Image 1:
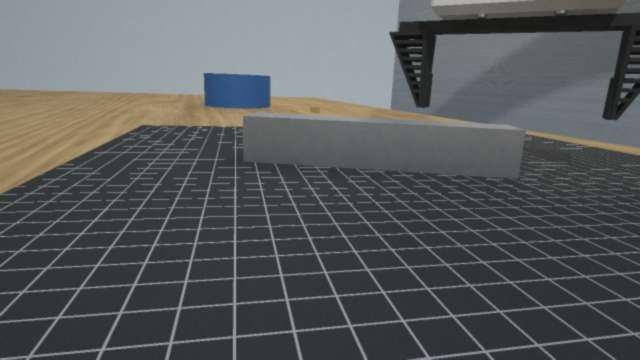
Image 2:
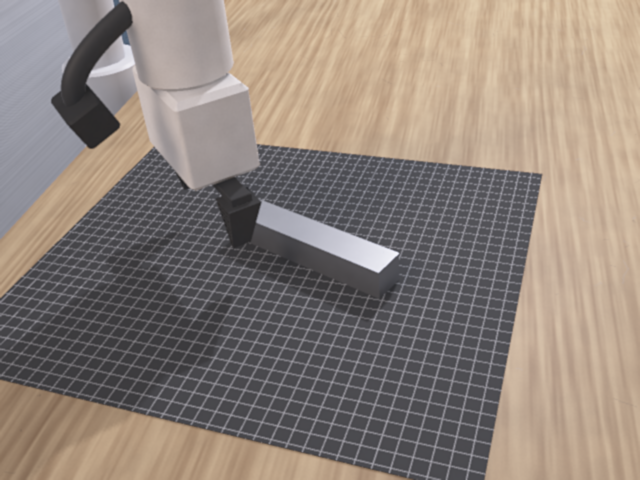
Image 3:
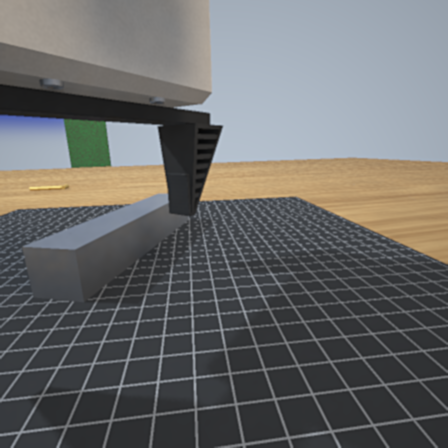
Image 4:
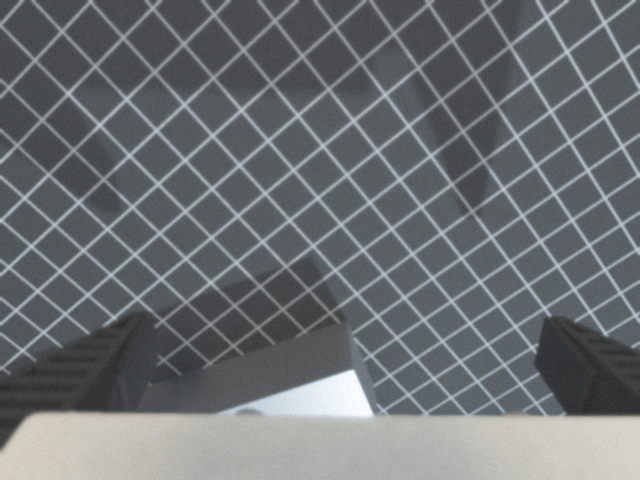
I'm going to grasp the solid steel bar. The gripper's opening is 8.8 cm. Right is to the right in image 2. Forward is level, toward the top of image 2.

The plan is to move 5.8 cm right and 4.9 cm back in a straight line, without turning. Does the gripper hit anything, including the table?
No.
